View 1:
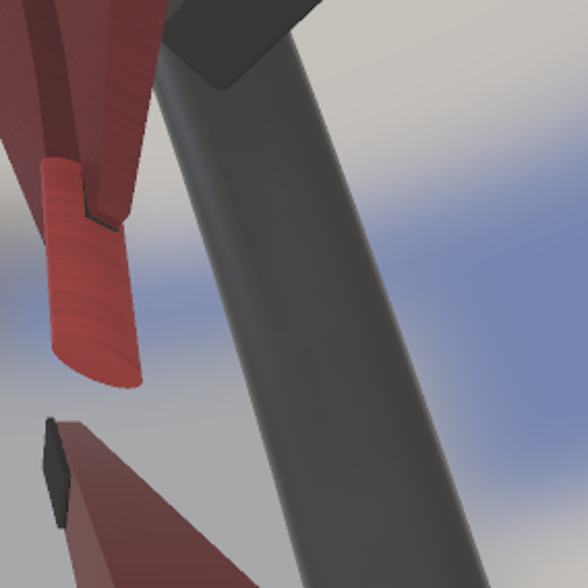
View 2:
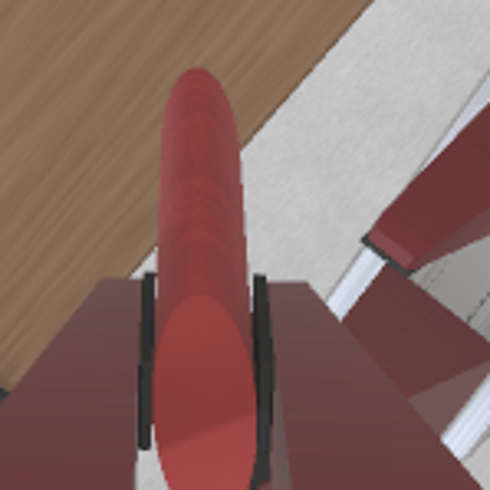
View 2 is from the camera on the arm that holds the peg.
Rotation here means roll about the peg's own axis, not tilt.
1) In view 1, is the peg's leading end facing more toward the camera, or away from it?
Toward
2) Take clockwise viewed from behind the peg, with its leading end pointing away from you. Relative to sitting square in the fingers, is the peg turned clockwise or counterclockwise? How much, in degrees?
Counterclockwise, 4.3°
